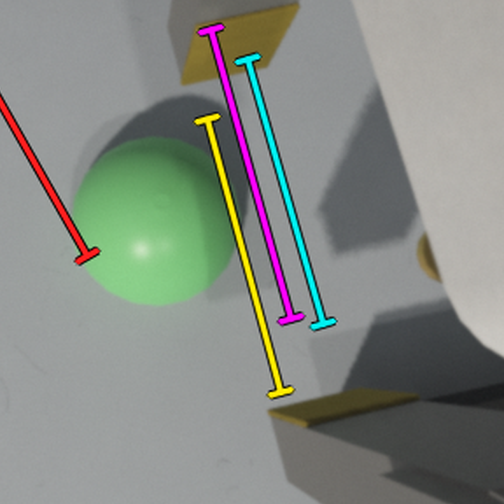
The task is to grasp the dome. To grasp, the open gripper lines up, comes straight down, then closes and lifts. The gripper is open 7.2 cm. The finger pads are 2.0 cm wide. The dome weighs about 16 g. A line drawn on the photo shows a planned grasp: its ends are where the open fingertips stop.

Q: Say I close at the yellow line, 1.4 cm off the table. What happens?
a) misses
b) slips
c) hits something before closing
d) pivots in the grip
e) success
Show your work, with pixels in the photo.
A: Open fingertips: [207, 119] and [280, 392]
Way in: clear.
The fingers overlap it by 0.8 cm from their tips.
They meet a corner or a slope.
That's too steep for friction to hold.
Answer: b
